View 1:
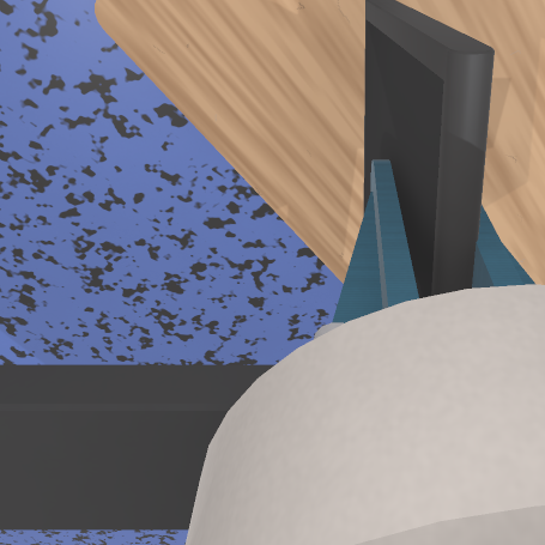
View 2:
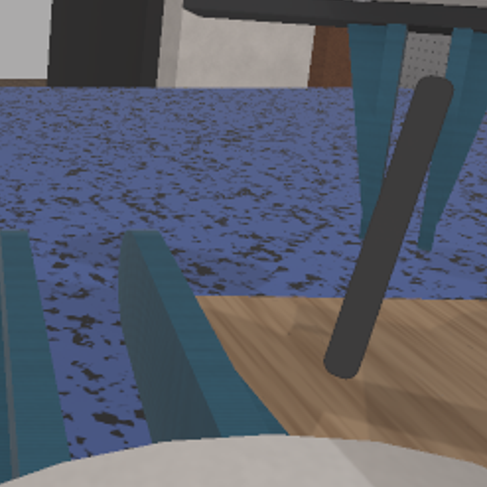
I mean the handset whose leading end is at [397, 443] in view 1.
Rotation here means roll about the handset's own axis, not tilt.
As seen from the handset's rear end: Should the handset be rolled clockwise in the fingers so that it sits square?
Yes
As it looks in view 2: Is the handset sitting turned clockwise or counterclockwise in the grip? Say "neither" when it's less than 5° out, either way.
Clockwise
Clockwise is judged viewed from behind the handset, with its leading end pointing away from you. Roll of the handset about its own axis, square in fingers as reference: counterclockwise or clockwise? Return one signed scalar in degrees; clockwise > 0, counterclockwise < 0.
-8
